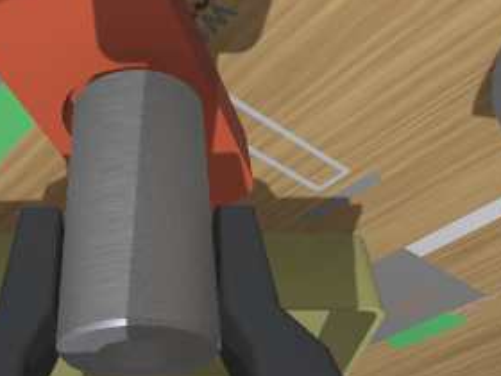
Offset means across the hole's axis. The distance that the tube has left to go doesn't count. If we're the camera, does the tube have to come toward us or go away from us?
away from us
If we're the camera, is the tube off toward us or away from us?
toward us
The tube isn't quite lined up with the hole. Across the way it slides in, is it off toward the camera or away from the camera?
toward
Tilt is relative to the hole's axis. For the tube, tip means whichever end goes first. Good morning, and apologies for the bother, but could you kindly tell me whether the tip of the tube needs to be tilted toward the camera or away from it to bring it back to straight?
Away
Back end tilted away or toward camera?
away
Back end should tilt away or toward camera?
toward
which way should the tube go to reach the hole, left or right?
left
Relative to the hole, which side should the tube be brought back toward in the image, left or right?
Left
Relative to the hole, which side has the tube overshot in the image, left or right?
Right
